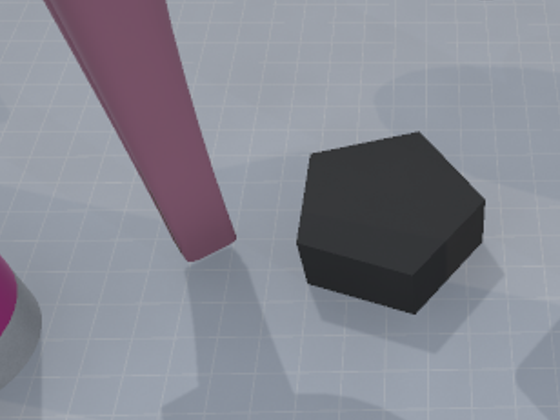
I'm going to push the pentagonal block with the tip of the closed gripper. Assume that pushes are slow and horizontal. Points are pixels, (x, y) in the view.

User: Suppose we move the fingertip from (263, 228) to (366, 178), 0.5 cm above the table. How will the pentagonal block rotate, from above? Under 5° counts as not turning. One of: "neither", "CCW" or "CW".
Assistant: CW
